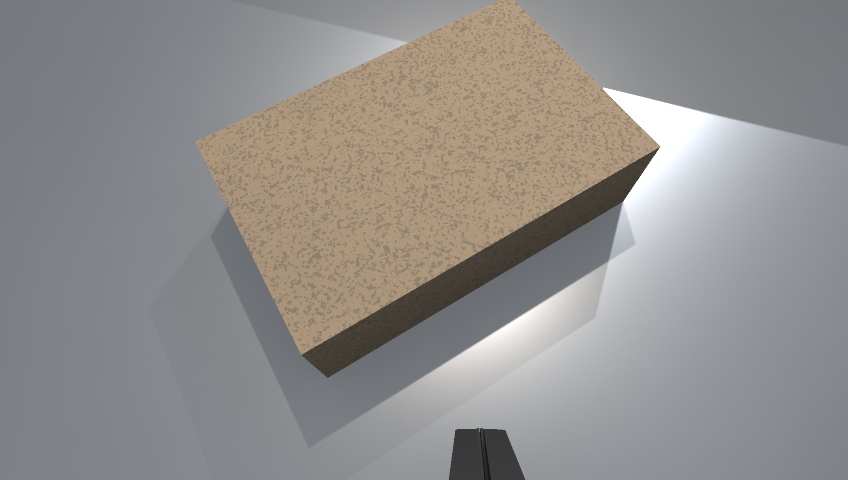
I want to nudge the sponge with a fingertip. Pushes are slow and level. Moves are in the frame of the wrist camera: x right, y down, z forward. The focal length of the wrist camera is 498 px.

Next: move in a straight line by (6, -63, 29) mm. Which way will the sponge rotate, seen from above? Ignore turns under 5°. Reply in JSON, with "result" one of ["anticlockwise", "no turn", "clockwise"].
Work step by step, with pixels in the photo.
The push goes from (479, 434) to (489, 186).
In the photo, it goes mostly up.
The center of mass is at (425, 173).
The push's line passes right of the center of mass.
Pushing up, right of the center of mass, turns it counterclockwise.
Answer: {"result": "anticlockwise"}
